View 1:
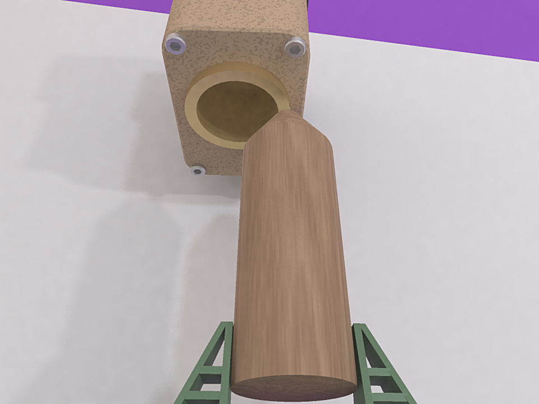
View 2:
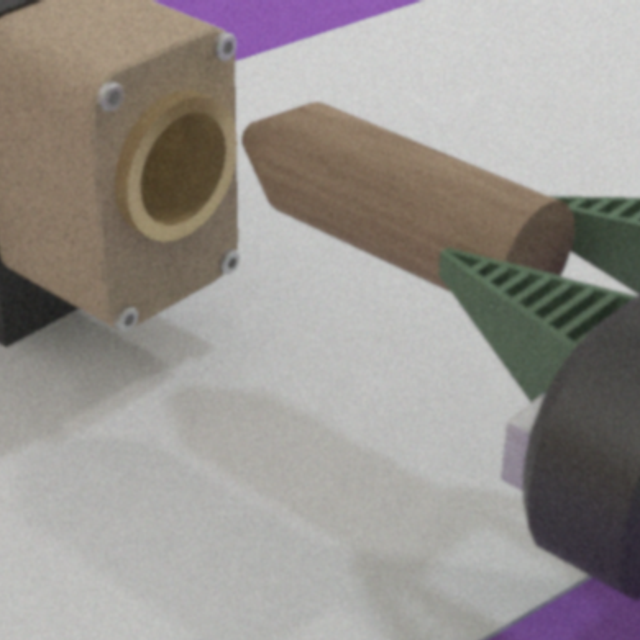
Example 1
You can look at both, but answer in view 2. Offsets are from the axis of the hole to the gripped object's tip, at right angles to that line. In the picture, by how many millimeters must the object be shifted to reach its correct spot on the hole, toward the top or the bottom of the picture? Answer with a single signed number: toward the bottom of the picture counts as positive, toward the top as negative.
+14.8 mm

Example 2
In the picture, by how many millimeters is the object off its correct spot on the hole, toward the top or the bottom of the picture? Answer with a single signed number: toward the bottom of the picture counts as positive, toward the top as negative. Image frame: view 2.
-14.8 mm

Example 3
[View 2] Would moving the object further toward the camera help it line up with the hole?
Yes

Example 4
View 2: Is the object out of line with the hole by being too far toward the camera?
No
